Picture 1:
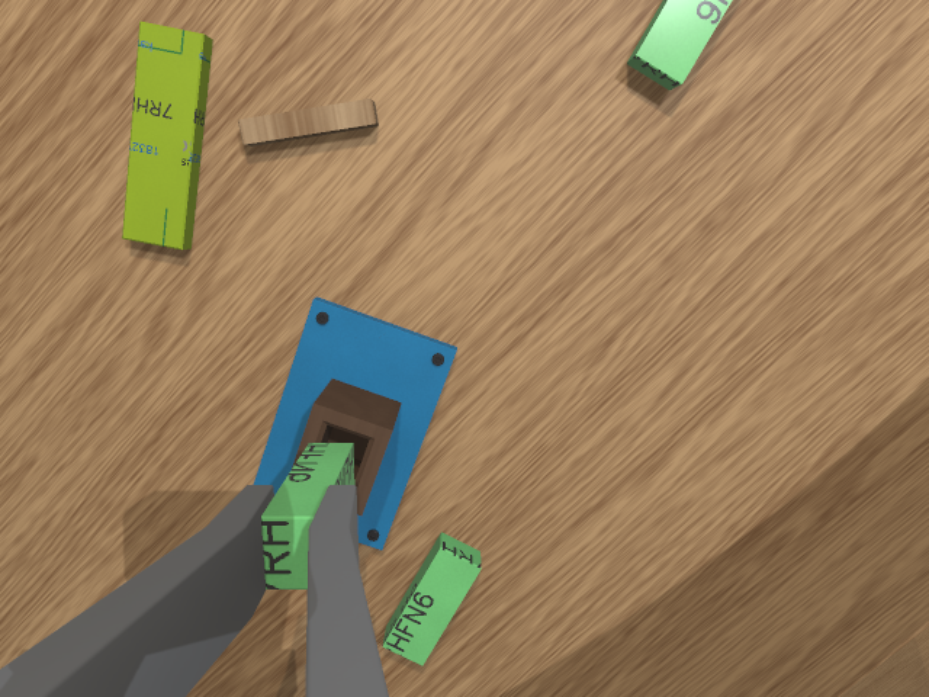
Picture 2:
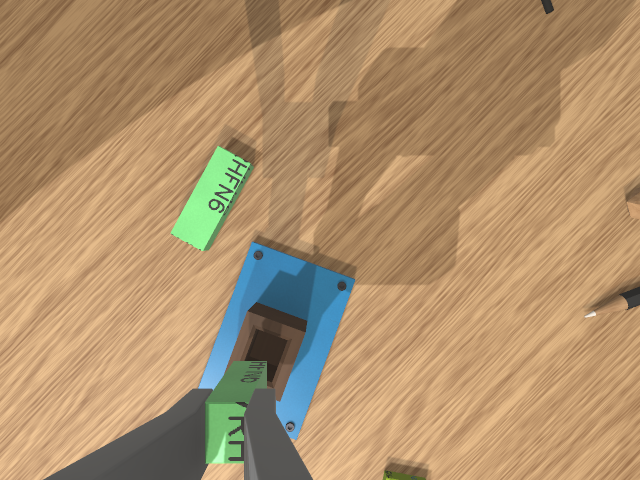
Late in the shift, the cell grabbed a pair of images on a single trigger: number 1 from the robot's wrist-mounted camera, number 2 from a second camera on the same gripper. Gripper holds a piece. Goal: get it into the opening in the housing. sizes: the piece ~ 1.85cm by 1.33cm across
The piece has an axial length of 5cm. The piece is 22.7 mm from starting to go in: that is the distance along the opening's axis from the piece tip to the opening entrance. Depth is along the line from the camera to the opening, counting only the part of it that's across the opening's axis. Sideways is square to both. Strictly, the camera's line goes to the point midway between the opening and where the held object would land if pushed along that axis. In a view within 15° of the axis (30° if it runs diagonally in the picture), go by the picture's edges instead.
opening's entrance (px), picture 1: [338, 460]
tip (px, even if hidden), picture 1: [332, 471]
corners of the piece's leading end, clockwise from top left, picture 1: [310, 443], [352, 443], [354, 498], [313, 498]
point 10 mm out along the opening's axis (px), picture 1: [332, 472]
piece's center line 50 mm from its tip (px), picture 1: [292, 553]
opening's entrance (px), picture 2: [263, 356]
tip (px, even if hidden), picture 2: [250, 383]
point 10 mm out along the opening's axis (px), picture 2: [261, 361]
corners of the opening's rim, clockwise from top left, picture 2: [255, 329], [287, 341], [271, 383], [239, 371]
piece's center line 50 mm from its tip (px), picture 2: [227, 432]
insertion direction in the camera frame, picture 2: [0.00, 0.00, 1.00]
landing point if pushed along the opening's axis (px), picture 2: [257, 368]
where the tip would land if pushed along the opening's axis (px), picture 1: [345, 445]
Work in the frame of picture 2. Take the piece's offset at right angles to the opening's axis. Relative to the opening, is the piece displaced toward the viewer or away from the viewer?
Away from the viewer
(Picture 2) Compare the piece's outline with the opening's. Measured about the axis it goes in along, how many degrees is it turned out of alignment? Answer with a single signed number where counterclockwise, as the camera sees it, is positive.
+20 degrees
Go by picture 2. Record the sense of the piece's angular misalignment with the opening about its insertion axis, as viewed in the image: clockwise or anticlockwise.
anticlockwise
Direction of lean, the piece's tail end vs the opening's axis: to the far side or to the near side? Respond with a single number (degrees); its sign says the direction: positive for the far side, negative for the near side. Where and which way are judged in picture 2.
0
